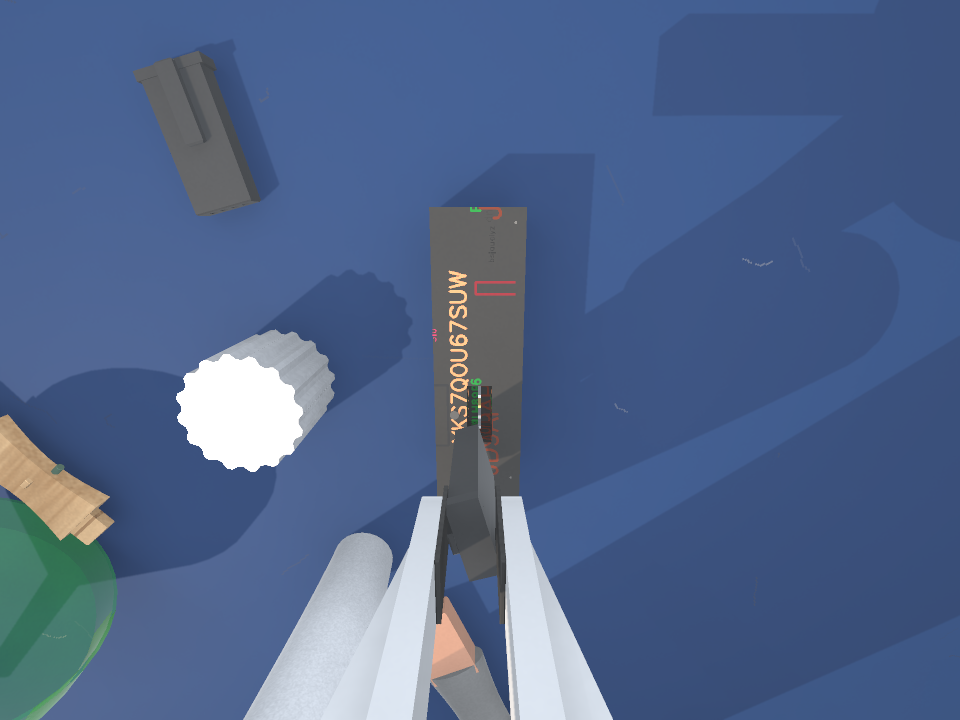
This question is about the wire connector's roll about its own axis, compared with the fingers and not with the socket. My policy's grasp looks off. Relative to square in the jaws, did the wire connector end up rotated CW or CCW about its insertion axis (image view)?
CCW
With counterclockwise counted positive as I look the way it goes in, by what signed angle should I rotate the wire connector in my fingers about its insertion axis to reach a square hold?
-16°
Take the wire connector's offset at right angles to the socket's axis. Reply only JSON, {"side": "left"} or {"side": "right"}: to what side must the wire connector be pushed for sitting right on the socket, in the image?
{"side": "right"}
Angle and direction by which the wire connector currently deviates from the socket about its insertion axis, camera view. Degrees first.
16° counterclockwise
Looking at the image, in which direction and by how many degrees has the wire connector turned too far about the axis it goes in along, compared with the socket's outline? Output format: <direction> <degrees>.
counterclockwise 16
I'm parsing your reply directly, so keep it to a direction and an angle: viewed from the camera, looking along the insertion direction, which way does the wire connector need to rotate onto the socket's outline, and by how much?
clockwise 16°
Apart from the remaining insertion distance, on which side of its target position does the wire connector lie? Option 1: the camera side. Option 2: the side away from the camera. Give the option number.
2
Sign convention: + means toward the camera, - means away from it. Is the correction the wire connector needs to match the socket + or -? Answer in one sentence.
The correction is +.
